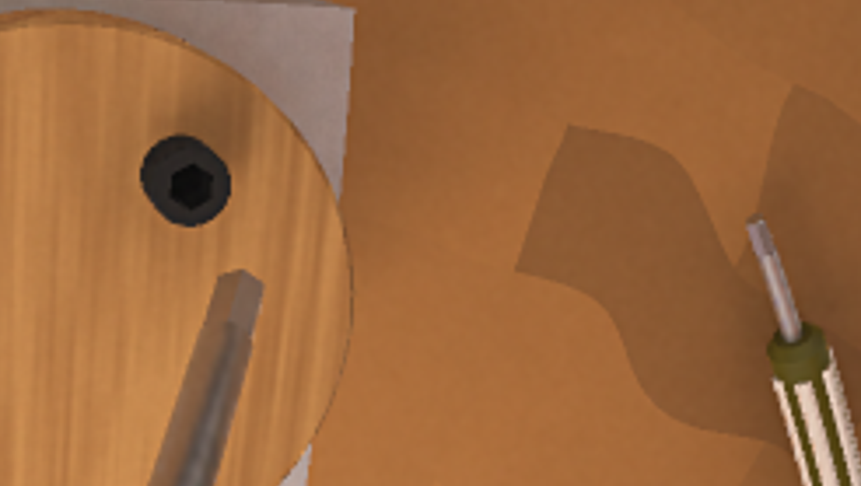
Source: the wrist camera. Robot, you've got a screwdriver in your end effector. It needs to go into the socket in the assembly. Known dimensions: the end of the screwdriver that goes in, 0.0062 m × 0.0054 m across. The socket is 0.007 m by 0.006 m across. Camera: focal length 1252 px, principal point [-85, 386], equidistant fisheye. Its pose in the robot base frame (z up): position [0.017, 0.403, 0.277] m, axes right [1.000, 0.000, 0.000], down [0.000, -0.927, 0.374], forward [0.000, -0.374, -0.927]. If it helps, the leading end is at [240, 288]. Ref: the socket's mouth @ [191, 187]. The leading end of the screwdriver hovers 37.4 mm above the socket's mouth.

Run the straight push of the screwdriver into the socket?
No. Swing the screwdriver's rear end 21° right and 21° up in the image, pivoting on its leading end. Shift the screwdriver 2.0 mm right and 3.2 mm up in the image. Then slide it straight in.
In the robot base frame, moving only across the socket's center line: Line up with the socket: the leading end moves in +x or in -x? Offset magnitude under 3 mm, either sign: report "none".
none
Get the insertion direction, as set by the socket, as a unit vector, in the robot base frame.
[0.00, 0.00, -1.00]
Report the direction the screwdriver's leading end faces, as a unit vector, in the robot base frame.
[0.36, 0.35, -0.86]
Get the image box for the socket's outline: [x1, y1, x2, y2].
[170, 164, 212, 209]
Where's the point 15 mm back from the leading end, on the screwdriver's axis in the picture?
[216, 373]
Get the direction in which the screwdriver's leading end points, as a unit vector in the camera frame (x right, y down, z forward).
[0.36, -0.65, 0.67]
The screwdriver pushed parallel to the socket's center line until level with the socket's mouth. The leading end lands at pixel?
[176, 208]
